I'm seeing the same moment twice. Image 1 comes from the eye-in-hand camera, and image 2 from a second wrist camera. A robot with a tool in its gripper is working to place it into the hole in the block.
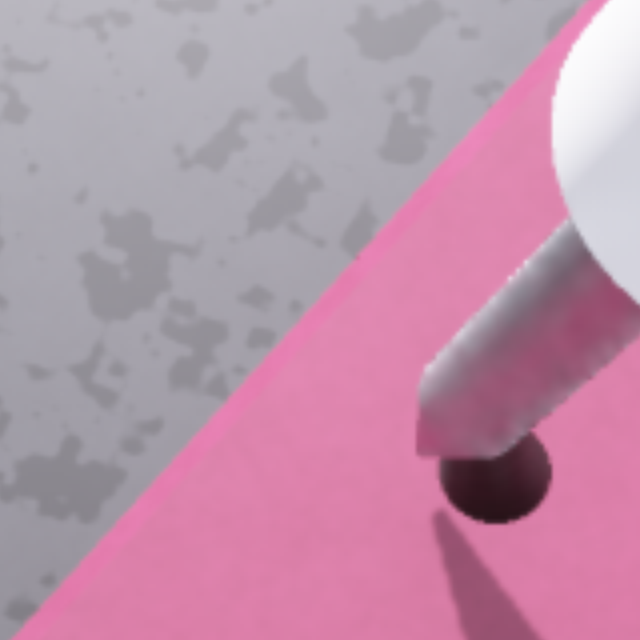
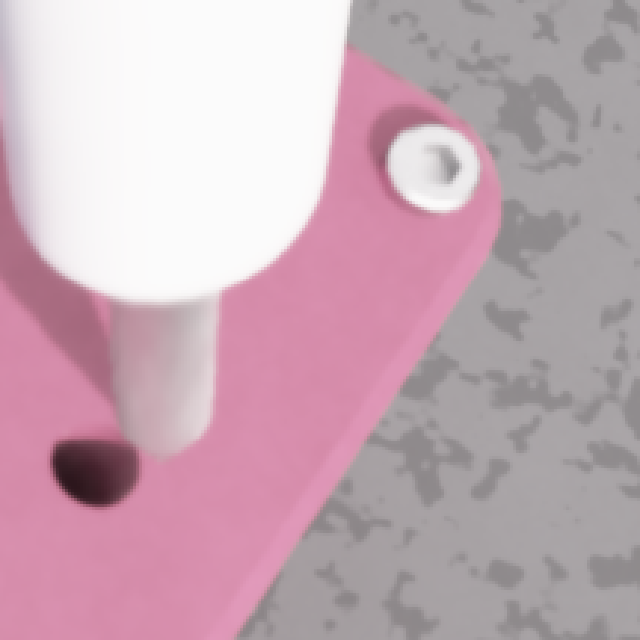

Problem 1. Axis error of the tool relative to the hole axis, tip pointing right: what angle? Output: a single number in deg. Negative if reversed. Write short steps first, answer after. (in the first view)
Tip at (423, 450)
20 mm back along its center line: (586, 295)
If it were straight, that would be at (398, 214)
The difference has a component of 181.7 px right
At about 28.31 px/mm, that's 181.7 / 28.31 = 6.4 mm
Its tail end leans asin(6.4 / 20) = 19° that way, so its tip points left
So: -19
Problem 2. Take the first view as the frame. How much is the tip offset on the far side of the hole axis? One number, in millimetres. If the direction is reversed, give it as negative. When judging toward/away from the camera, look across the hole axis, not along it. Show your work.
The first view: tip at (423, 450), hole at (495, 470)
The second view: tip at (162, 457), hole at (95, 464)
Let g be the gap along the axis, d the offset away from the first view's camera, and s the offset to the right in the first view
s ≈ -3.0 mm
In the first view it looks 0.9 mm out along the axis: 0.4 g + 0.92 d + 0.03 s = 0.9
In the second view it looks 2.8 mm out along the axis: 0.41 g - 0.5 d - 0.76 s = 2.8
Solving: g = 1.7 mm, d = 0.3 mm
So: +0.3
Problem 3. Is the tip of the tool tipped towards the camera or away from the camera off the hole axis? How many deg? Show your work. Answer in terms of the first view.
Tip at (423, 450)
20 mm back along its center line: (586, 295)
If it were straight, that would be at (398, 214)
The difference has a component of 68.4 px towards the camera
At about 26.17 px/mm, that's 68.4 / 26.17 = 2.6 mm
Its tail end leans asin(2.6 / 20) = 7° that way, so its tip points away from the camera
So: 7° away
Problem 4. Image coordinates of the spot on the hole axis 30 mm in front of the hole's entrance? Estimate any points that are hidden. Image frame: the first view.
(479, 92)
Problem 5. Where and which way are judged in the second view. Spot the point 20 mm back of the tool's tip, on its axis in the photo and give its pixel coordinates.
(163, 299)
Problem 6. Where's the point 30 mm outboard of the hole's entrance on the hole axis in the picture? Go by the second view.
(346, 258)
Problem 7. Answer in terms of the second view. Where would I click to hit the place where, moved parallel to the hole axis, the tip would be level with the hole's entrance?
(151, 465)
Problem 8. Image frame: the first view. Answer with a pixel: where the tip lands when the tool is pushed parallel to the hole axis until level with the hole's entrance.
(425, 465)
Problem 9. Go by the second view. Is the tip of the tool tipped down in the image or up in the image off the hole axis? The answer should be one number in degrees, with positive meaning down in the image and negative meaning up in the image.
+6
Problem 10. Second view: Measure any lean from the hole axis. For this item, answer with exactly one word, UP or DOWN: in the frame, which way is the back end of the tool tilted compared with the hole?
UP
